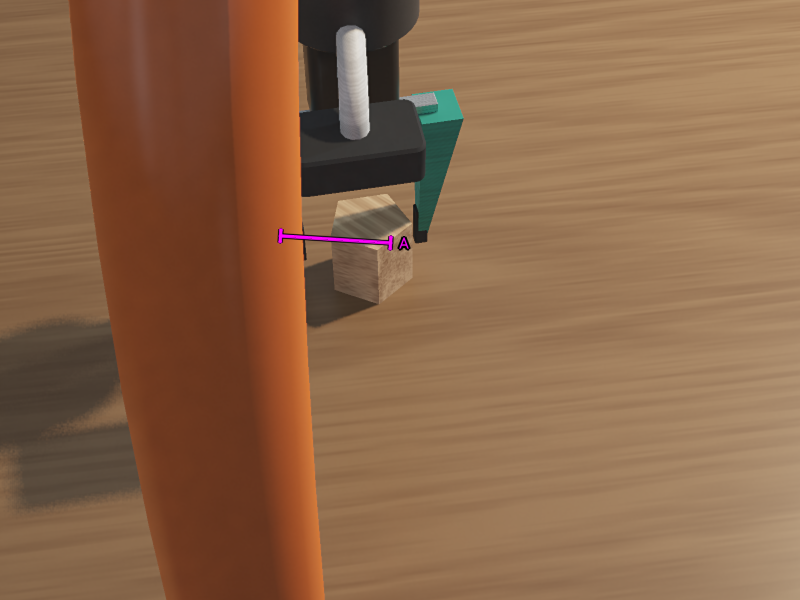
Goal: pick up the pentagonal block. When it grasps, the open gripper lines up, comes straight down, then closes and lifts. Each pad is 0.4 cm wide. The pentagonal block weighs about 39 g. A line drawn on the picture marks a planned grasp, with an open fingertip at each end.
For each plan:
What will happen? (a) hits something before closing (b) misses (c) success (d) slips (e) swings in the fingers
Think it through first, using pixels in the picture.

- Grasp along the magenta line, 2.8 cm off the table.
Open fingertips: [280, 235] and [390, 242]
Way in: a finger hits the pentagonal block at [403, 220].
Answer: a
